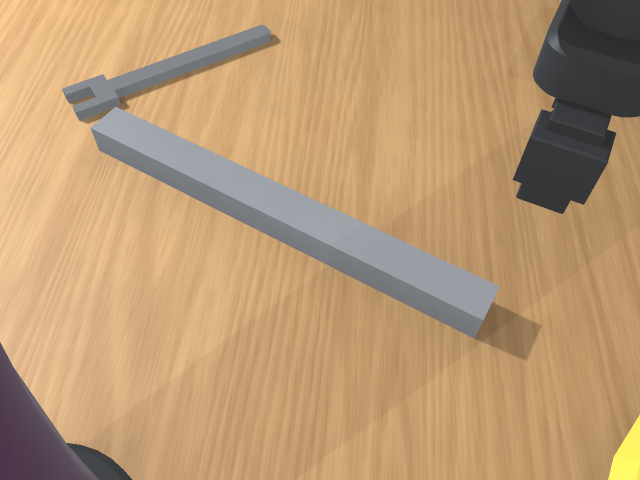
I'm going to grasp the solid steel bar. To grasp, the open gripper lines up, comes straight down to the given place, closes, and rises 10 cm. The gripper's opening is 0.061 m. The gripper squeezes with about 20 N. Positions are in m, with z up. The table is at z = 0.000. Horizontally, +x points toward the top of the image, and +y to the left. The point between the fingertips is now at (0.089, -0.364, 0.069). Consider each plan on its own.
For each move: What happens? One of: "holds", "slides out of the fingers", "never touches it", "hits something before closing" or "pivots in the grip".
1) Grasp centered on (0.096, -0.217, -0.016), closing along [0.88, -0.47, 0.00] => hits something before closing
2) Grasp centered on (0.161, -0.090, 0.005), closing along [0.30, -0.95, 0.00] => hits something before closing
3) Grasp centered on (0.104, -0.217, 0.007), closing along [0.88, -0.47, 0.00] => holds
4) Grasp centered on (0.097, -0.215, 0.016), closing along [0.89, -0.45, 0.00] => holds
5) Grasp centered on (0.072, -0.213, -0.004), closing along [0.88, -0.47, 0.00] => hits something before closing
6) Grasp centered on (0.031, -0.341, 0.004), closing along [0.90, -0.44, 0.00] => pivots in the grip
